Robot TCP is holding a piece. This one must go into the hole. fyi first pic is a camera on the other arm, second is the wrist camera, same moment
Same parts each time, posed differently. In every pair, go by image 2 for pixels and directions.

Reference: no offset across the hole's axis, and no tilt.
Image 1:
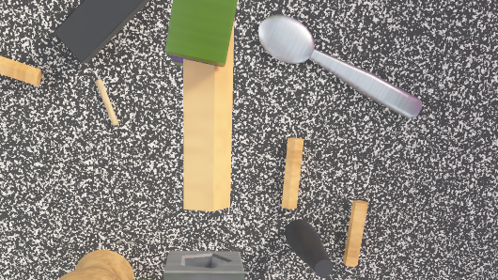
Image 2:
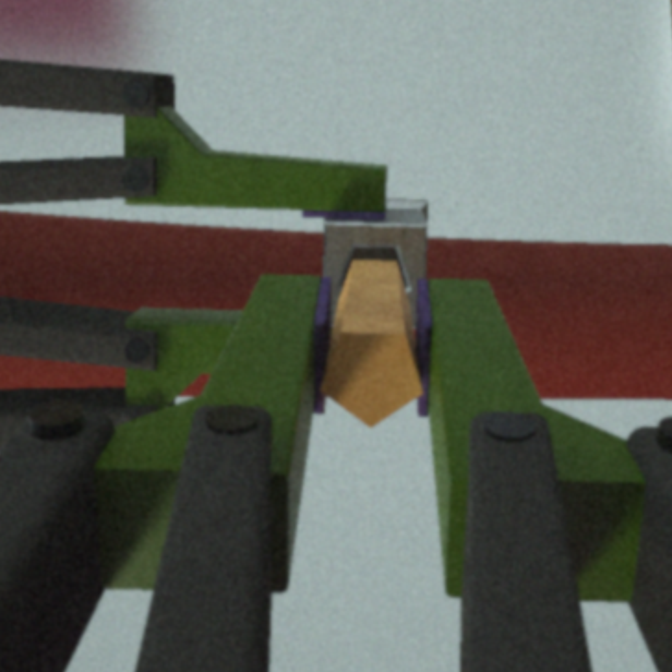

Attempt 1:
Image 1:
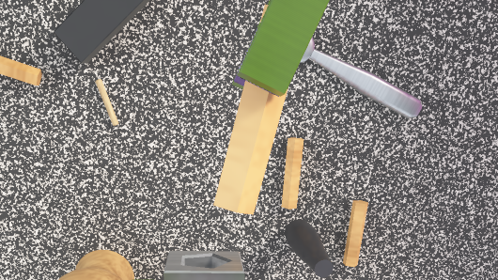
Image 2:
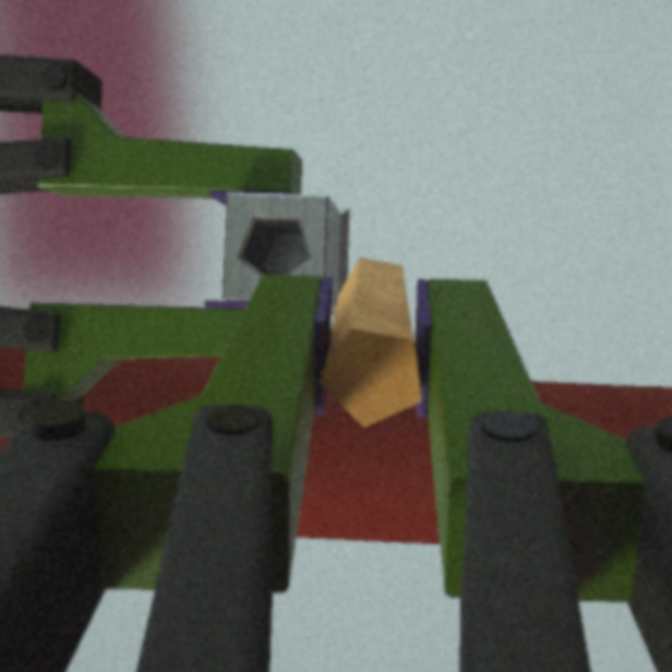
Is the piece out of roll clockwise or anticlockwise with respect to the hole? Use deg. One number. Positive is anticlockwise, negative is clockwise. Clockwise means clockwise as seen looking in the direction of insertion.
-10
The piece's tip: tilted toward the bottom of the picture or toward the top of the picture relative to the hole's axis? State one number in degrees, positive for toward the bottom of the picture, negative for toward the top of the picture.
-14
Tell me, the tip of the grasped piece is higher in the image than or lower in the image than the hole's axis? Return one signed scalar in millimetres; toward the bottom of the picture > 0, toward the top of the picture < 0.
+8.1

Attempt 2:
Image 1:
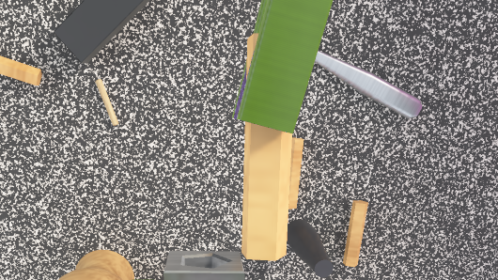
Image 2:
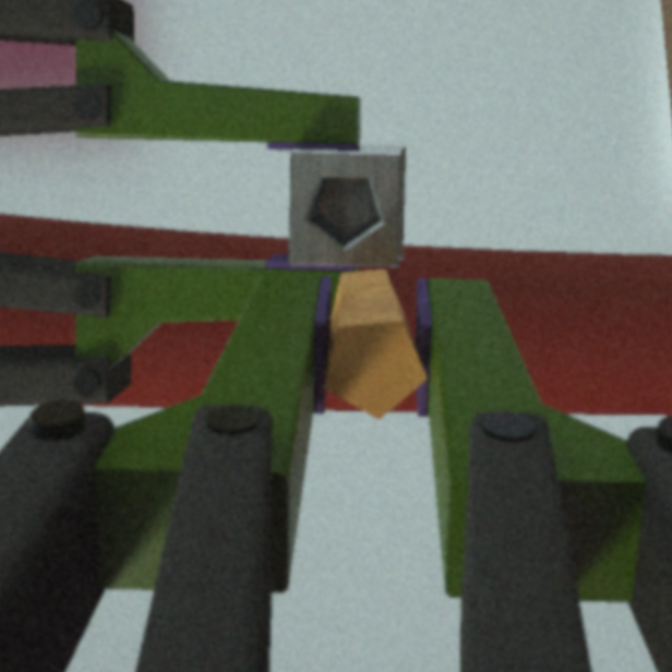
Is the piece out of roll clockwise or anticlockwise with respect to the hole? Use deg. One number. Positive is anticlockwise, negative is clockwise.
+6
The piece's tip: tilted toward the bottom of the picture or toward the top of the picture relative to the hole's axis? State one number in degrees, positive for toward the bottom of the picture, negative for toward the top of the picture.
0
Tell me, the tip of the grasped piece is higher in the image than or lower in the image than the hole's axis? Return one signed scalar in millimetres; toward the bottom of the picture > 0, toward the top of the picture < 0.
+14.9

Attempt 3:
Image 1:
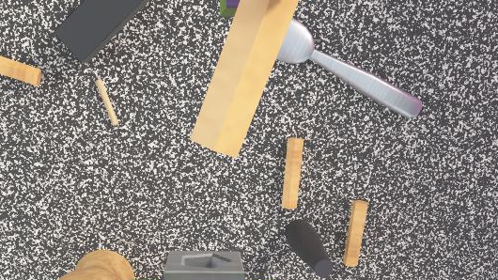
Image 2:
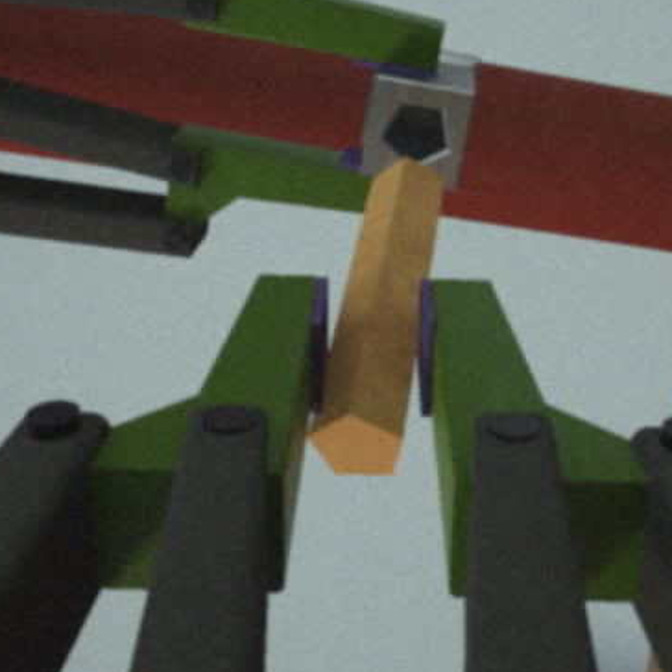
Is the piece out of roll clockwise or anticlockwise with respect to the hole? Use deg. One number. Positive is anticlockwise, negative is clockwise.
-20
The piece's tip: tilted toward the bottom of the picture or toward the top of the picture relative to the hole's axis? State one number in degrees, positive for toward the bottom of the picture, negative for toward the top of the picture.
-20
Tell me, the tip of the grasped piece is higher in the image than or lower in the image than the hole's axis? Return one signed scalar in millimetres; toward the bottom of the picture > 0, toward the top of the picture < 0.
+1.9

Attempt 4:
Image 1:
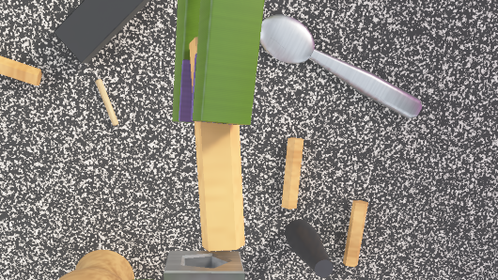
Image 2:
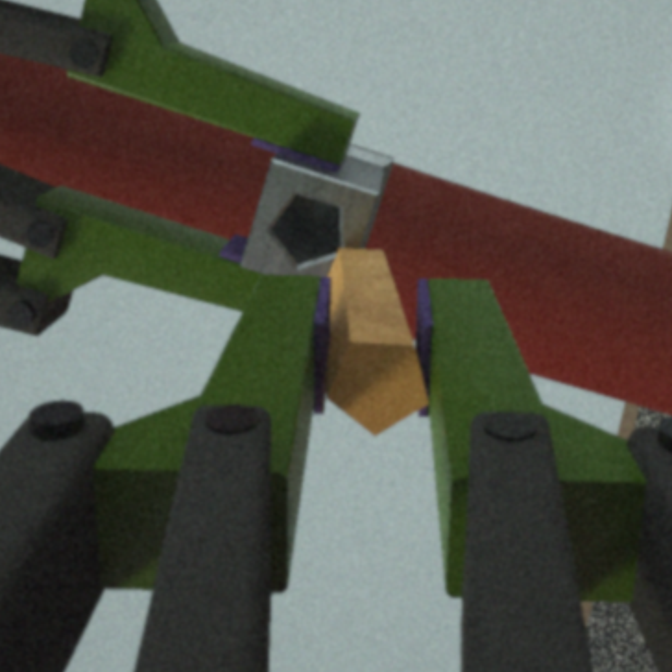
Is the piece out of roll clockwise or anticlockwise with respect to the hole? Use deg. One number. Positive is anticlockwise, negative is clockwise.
+13
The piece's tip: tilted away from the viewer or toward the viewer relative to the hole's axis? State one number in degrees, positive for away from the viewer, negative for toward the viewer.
+4
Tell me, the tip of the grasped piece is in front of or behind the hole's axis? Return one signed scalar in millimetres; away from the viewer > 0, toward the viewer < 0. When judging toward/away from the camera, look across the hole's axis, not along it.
+5.1

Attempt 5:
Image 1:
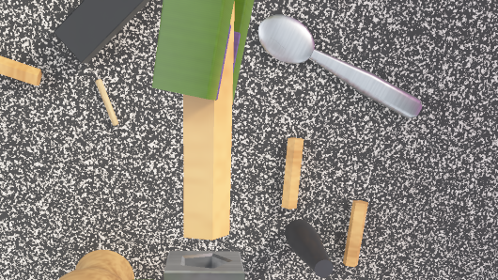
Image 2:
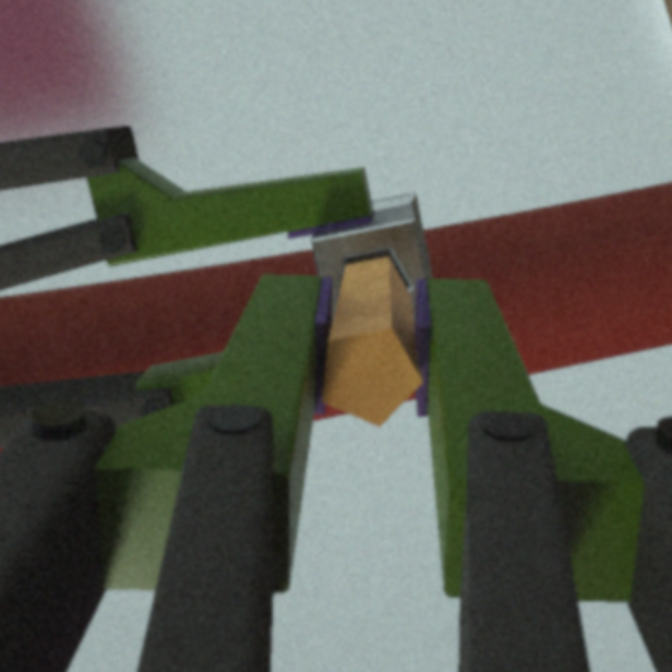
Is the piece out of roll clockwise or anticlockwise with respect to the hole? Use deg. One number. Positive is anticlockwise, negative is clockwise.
0
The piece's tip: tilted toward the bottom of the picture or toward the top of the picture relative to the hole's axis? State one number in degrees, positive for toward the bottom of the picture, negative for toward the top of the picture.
0
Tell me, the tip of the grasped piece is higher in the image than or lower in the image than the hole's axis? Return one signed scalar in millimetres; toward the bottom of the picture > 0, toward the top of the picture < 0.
0.0
